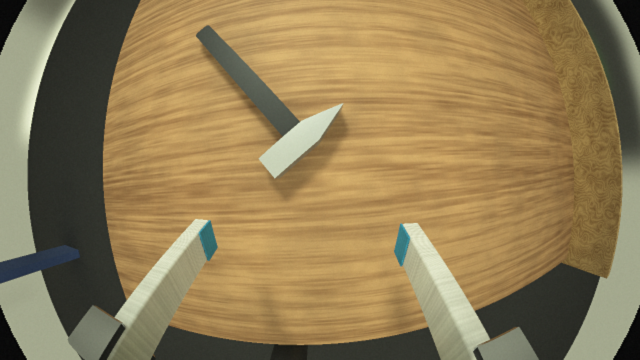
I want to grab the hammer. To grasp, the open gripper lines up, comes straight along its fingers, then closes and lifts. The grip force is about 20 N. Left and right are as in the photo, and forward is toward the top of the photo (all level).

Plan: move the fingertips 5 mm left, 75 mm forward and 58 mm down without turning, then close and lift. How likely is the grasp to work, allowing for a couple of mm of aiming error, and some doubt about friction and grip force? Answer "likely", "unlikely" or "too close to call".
too close to call

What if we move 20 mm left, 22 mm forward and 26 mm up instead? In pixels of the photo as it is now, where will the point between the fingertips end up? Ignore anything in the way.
(251, 207)

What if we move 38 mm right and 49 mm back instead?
(365, 309)

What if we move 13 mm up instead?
(300, 246)

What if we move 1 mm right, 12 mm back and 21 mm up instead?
(300, 275)

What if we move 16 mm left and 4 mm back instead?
(275, 246)

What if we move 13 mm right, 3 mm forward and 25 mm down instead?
(325, 225)

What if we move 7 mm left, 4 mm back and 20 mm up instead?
(283, 259)
